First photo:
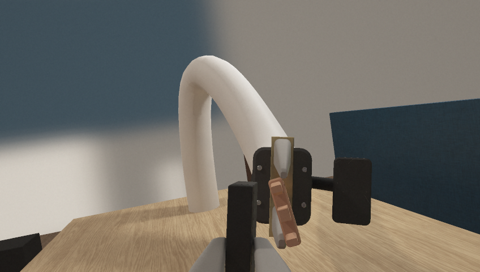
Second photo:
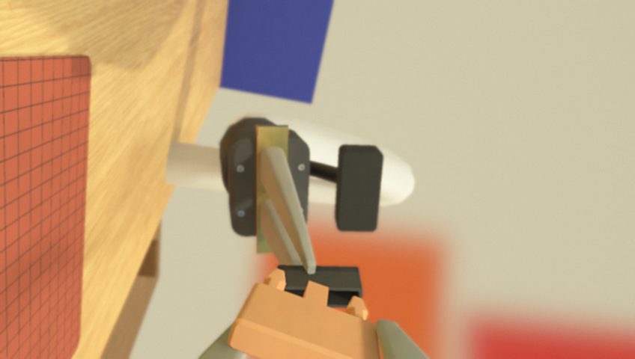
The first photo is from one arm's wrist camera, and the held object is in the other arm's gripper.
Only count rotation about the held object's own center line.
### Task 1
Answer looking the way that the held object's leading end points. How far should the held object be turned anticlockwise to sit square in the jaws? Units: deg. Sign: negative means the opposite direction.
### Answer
18.4
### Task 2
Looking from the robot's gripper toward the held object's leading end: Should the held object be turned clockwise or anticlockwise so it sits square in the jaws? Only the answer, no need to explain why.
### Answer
anticlockwise
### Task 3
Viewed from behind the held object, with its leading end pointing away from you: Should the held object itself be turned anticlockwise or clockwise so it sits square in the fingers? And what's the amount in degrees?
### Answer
anticlockwise, 18.4°
